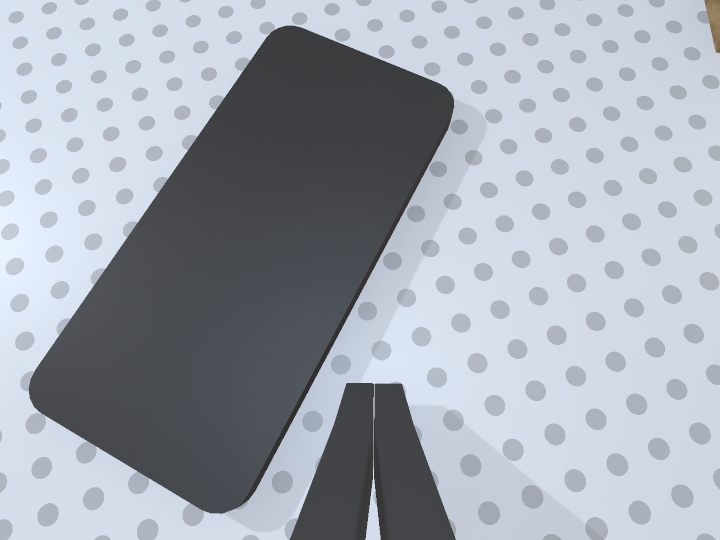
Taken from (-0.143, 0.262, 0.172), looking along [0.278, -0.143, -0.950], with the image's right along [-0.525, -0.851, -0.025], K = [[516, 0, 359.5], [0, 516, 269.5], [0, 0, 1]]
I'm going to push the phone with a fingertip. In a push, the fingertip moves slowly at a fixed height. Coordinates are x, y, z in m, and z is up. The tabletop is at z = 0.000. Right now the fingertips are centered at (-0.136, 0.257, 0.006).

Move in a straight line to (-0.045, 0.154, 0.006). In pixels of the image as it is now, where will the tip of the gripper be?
(474, 60)

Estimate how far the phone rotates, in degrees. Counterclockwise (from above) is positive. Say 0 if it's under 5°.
0
